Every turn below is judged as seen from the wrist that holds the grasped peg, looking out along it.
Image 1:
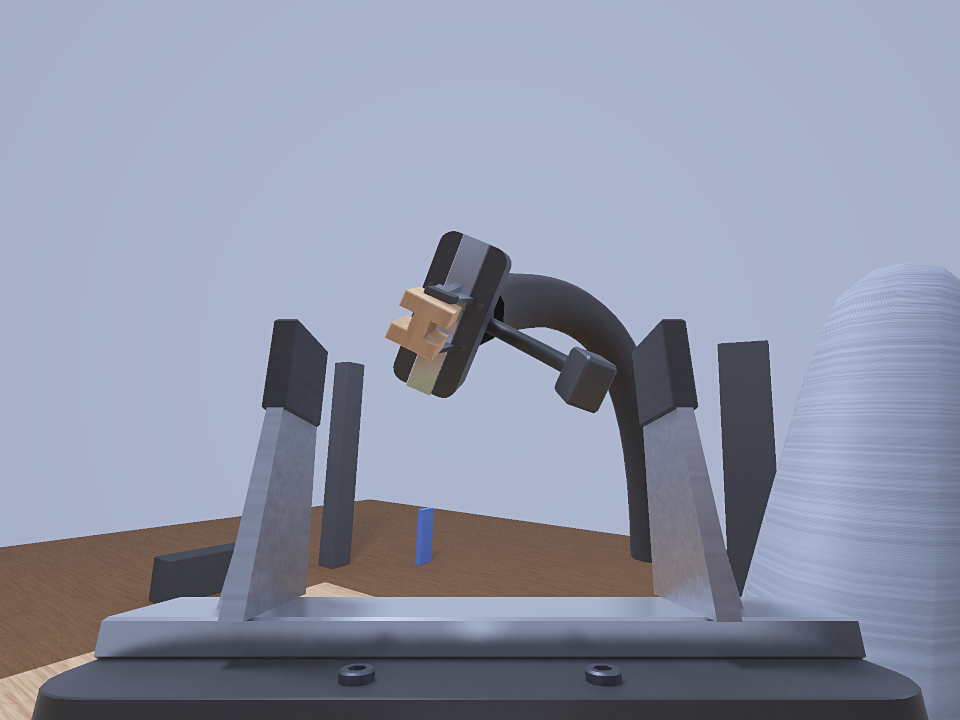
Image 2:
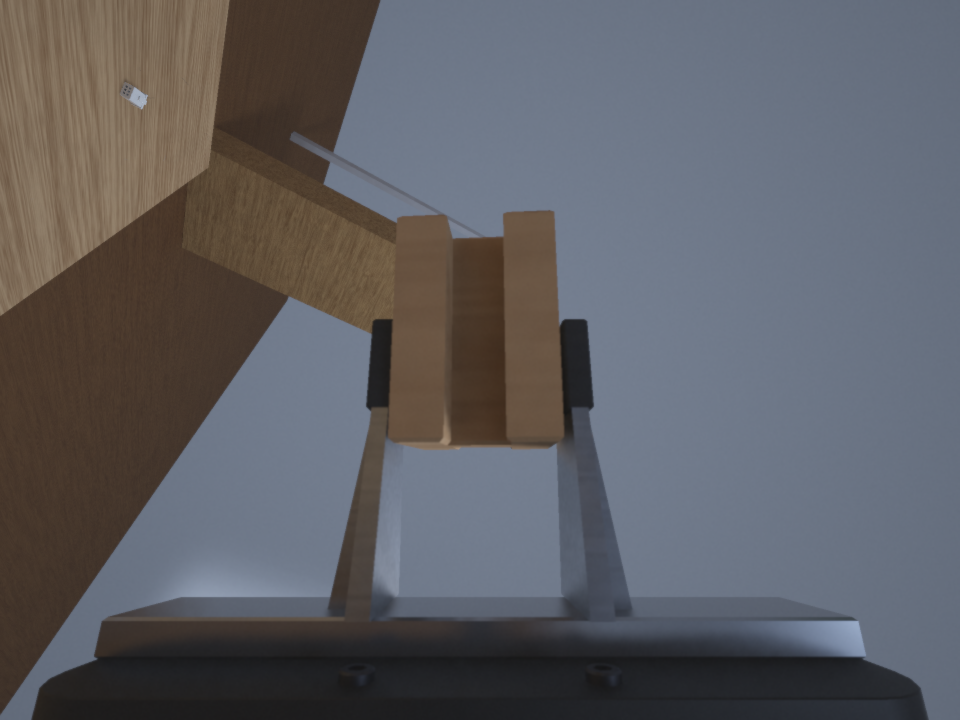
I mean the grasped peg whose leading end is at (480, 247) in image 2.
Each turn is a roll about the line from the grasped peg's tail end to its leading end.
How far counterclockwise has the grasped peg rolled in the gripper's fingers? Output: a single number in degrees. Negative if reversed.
4.1
